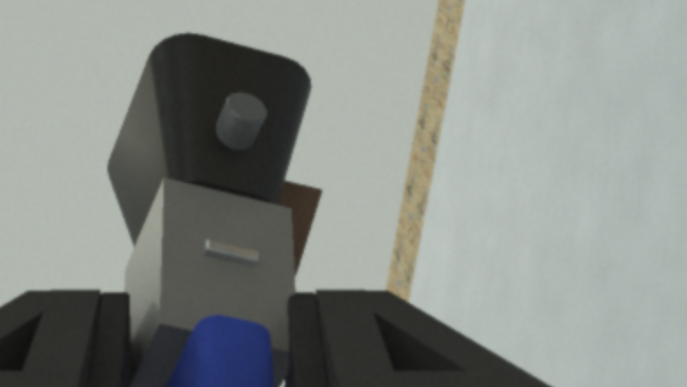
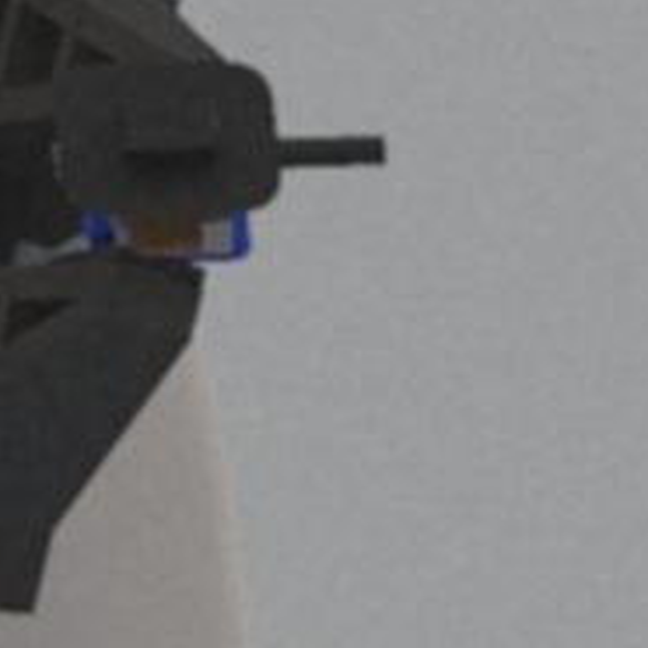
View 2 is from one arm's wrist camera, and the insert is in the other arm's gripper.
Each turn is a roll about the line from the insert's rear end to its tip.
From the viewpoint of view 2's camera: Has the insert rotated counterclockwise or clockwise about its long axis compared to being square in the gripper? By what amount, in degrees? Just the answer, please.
18° counterclockwise
